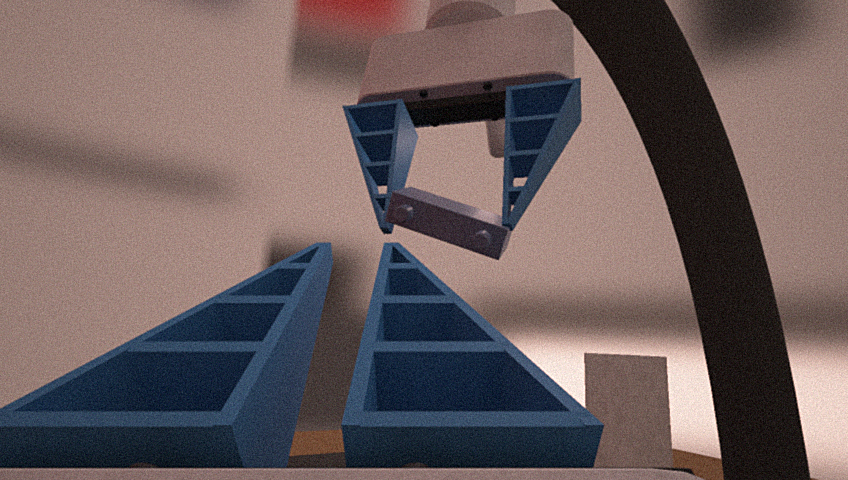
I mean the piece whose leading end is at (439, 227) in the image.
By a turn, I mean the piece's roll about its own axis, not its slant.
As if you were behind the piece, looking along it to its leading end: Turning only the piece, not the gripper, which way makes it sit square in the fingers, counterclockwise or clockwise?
clockwise
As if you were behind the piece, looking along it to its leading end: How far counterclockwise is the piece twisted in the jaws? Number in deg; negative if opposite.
20.3
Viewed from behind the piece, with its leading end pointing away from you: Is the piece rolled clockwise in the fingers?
no
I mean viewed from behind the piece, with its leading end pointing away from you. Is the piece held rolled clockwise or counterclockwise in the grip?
counterclockwise
